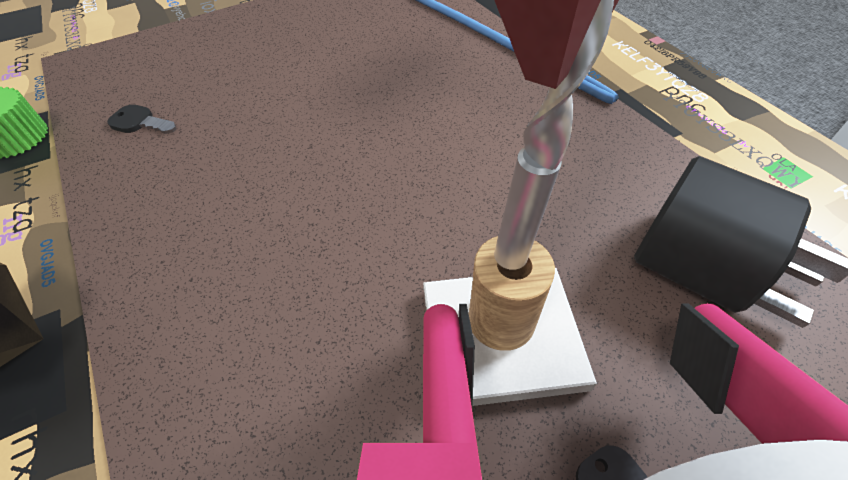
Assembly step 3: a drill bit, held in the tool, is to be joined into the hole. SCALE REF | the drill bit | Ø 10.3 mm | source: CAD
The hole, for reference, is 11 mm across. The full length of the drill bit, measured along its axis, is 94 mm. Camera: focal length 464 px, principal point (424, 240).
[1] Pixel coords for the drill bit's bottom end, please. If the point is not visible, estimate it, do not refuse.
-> (510, 257)
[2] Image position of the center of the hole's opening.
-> (514, 264)
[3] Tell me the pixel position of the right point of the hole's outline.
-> (532, 268)
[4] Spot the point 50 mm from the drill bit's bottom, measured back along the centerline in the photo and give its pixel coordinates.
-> (548, 131)
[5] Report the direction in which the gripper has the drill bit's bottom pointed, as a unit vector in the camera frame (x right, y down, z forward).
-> [-0.02, 0.59, 0.81]
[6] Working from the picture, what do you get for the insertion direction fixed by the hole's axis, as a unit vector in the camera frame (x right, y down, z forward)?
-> [0.02, 0.61, 0.79]
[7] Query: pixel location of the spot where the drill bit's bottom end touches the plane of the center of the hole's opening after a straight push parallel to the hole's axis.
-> (509, 262)
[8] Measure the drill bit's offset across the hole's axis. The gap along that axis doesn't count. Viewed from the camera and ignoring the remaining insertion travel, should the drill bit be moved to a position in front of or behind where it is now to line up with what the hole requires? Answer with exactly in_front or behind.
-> in_front
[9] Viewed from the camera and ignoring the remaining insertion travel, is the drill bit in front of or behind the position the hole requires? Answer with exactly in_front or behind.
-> behind
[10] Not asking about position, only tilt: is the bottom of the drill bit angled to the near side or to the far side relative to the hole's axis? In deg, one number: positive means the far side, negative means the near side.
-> +1
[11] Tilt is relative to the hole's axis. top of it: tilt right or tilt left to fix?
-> left
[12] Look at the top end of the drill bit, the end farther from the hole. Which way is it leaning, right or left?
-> Right
